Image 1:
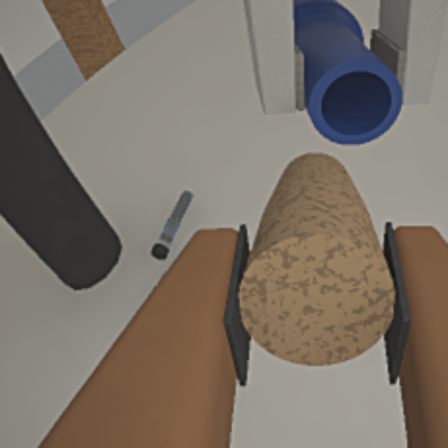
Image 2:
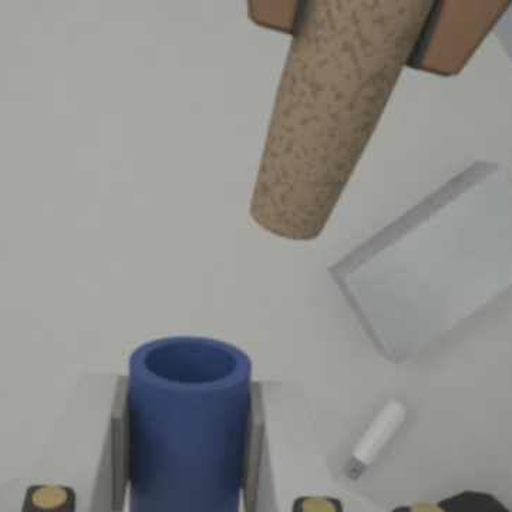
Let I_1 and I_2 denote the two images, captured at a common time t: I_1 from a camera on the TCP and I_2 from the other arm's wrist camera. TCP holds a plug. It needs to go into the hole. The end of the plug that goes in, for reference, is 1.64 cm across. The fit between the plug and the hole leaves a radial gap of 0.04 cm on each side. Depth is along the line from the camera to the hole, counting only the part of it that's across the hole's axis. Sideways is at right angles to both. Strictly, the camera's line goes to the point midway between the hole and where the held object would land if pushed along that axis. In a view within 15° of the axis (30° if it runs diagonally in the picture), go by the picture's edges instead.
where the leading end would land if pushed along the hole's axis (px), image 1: [291, 123]
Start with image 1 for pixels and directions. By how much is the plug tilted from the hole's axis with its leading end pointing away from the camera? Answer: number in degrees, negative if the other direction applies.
19
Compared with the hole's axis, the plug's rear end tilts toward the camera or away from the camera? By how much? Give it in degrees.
toward, 19°
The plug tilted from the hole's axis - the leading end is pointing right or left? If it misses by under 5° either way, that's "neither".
neither
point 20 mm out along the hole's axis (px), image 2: [195, 258]
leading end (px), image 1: [315, 186]
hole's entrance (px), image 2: [190, 361]
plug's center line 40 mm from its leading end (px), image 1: [316, 304]
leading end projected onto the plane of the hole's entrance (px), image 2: [272, 356]
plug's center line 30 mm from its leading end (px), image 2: [350, 44]
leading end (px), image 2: [286, 218]
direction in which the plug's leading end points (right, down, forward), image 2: [-0.23, 0.74, 0.64]
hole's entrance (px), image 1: [356, 104]
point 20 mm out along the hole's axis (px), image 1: [384, 145]
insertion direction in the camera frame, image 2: [-0.04, 0.91, 0.41]
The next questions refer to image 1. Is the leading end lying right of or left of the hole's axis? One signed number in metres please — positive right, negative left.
-0.0155
